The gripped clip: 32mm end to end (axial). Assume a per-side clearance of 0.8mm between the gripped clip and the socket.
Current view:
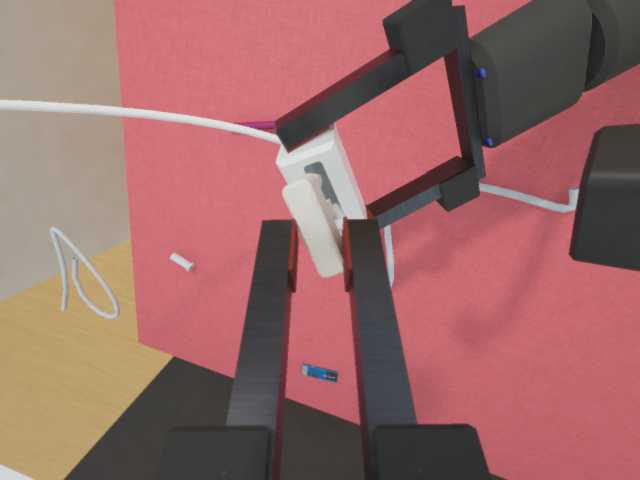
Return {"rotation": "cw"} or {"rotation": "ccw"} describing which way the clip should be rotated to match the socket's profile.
{"rotation": "cw"}
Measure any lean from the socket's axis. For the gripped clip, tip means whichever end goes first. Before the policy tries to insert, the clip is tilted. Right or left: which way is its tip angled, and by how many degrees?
Right, 6 degrees
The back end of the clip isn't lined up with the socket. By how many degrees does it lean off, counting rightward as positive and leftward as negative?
-6°
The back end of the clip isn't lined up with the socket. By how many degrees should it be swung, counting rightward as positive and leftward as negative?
+6°
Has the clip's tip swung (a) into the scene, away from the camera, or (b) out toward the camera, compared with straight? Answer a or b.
a
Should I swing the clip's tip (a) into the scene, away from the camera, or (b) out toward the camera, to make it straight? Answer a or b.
b
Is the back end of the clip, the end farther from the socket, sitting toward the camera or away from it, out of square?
Toward the camera
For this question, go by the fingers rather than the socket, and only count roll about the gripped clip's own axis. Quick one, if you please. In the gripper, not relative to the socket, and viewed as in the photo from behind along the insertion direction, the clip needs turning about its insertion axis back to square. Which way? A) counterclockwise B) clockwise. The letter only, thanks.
B
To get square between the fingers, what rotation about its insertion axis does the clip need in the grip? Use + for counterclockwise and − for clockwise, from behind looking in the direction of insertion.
-22°
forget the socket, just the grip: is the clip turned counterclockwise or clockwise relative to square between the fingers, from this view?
counterclockwise
